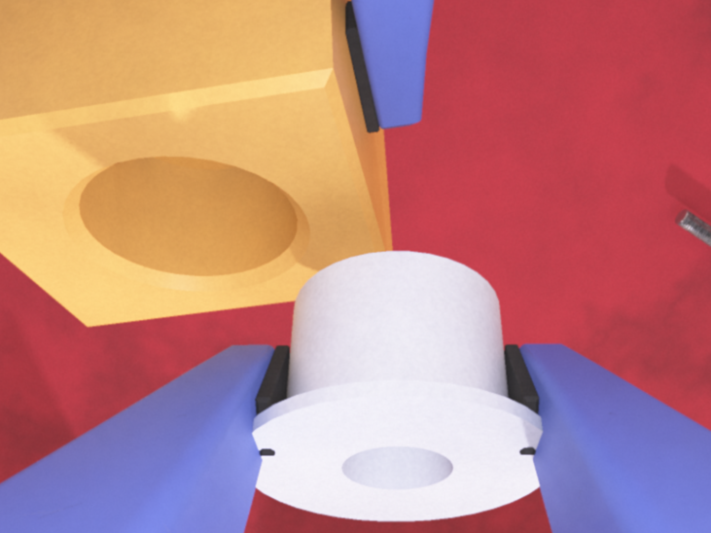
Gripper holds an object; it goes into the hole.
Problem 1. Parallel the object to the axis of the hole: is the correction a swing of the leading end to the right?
No

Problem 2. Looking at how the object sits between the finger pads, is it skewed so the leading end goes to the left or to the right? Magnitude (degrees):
0°

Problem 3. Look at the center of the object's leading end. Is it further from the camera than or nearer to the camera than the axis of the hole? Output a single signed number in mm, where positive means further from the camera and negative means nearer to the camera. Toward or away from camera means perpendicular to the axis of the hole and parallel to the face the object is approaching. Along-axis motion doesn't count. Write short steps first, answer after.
Leading end at [396, 316], hole at [191, 233]
Gap along the axis ≈ 13.4 mm
Pushed straight in, it lands at [391, 244]
Its miss has a component of 8.5 px further from the camera
Scale that way ≈ 3.43 px/mm
Offset = 8.5 / 3.43 = 2.5 mm
So: 2.5

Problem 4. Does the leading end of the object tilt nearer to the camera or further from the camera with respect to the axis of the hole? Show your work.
Leading end at [396, 316]
20 mm back along its center line: [397, 432]
If it were straight, that would be at [405, 438]
The difference has a component of 5.4 px nearer to the camera
At about 2.38 px/mm, that's 5.4 / 2.38 = 2.3 mm
Its rear end leans asin(2.3 / 20) = 7° that way, so its leading end points further from the camera
So: Further
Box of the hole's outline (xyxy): [78, 166, 296, 285]
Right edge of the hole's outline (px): [297, 234]
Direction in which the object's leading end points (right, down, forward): [0.00, -0.84, 0.55]
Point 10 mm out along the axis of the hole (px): [187, 289]
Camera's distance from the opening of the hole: 12.1 cm
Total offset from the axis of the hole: 32.1 mm
